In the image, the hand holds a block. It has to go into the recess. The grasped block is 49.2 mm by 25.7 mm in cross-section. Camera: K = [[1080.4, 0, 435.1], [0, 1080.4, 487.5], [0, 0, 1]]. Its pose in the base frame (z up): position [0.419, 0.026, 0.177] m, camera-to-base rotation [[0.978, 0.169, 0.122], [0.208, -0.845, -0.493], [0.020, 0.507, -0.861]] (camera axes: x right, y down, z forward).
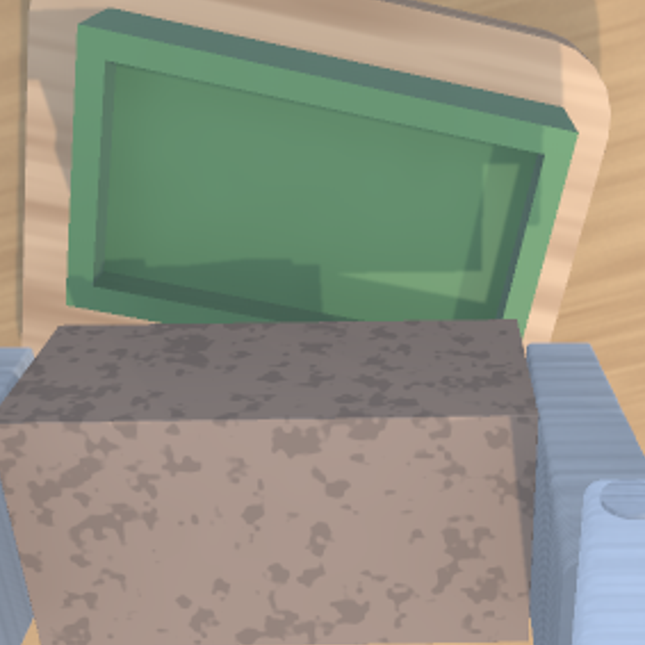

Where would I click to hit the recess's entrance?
[312, 222]
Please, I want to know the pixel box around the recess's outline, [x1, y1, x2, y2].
[92, 60, 545, 361]
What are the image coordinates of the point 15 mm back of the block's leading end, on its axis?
[284, 496]
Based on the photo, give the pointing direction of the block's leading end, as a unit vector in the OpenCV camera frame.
[-0.02, -0.51, 0.86]
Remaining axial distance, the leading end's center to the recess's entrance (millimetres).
16.6 mm
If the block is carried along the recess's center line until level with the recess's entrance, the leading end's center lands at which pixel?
[309, 368]
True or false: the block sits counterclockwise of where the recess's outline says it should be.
True.
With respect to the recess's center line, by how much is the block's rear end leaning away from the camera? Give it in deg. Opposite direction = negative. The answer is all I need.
0
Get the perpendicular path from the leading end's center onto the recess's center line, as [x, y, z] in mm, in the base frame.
[-2.4, 18.7, 0.0]
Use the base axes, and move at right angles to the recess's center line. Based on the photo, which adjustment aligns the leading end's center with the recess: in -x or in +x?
-x
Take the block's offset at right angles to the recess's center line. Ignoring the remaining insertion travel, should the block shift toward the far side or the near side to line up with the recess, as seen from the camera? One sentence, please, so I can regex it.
It should shift toward the near side.
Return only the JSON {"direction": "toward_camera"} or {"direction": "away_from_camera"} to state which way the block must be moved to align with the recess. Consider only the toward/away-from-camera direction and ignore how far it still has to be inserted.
{"direction": "toward_camera"}
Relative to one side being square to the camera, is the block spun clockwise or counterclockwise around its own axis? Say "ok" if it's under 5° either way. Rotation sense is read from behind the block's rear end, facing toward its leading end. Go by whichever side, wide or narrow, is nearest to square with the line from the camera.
counterclockwise
